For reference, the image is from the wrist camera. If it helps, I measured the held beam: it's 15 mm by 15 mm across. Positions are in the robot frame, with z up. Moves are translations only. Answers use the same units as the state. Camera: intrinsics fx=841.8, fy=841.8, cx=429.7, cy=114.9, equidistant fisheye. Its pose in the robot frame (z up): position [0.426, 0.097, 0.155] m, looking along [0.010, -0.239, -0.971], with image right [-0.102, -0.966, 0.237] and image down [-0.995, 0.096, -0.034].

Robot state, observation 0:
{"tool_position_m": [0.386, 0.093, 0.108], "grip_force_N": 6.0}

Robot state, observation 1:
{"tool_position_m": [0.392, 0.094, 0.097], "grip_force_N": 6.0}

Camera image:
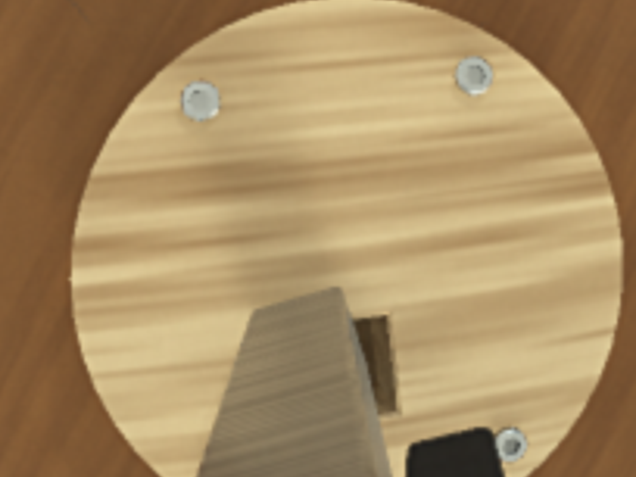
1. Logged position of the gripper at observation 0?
[0.386, 0.093, 0.108]

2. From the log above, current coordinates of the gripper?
[0.392, 0.094, 0.097]

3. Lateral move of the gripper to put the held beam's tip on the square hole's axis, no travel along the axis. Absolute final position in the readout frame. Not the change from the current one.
[0.385, 0.089, 0.097]
